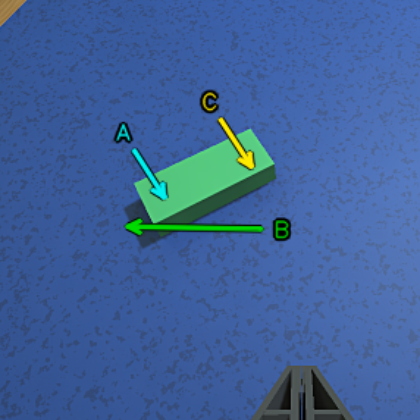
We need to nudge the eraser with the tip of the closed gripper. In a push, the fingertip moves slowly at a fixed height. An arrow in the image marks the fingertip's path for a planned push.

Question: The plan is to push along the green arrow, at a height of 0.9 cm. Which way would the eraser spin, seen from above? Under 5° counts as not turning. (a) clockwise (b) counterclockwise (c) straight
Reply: a

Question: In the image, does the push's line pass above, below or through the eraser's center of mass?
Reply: Below it
